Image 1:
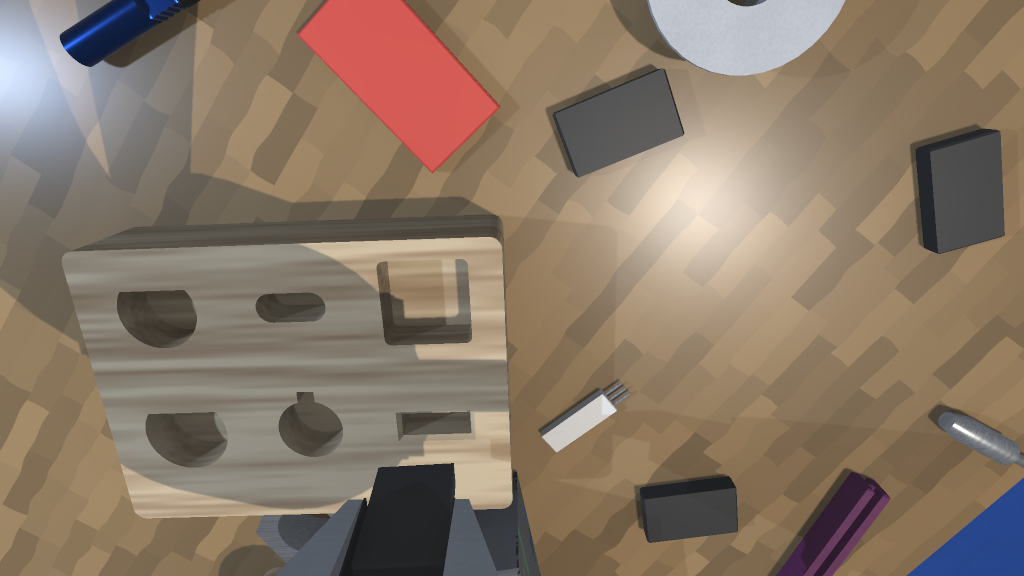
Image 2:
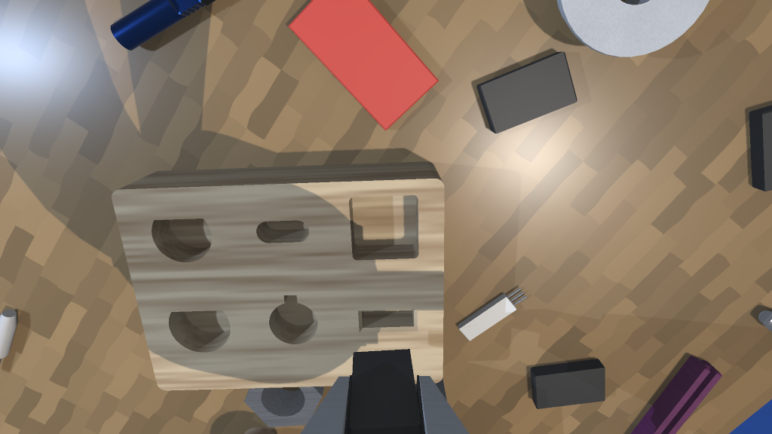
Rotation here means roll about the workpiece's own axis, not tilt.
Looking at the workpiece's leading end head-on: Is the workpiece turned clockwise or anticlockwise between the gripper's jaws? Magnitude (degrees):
2° clockwise
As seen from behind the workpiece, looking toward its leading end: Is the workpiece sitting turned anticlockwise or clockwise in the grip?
Anticlockwise
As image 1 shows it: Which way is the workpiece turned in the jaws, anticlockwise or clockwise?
Anticlockwise
